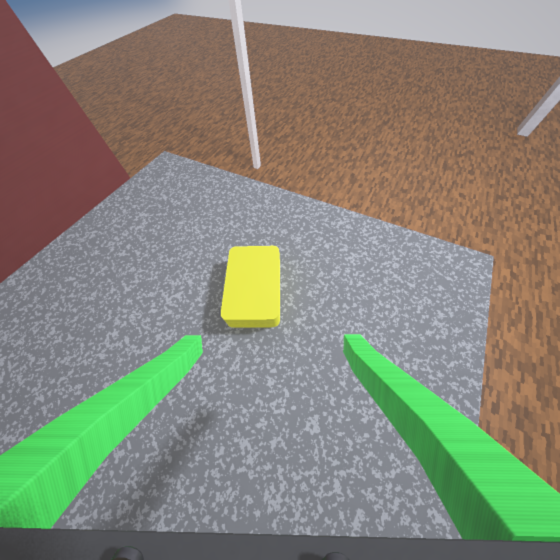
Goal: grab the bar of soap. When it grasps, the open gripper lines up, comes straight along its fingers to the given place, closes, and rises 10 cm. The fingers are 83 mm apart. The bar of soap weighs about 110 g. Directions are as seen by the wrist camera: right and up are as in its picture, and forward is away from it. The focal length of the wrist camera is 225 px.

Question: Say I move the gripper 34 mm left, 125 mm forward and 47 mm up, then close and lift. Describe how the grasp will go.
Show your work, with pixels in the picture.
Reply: Open fingertips: (209, 271) and (281, 270)
Their height above the table: 21 mm
Way in: clear.
The fingers overlap it by 12 mm from their tips.
Width at the pads: 58 mm
Once gripped, the pads press on it head-on.
Weight: about 110 g
Center of mass: (253, 285)
The pads can hold that.
Answer: It's held firmly, and lifts cleanly.
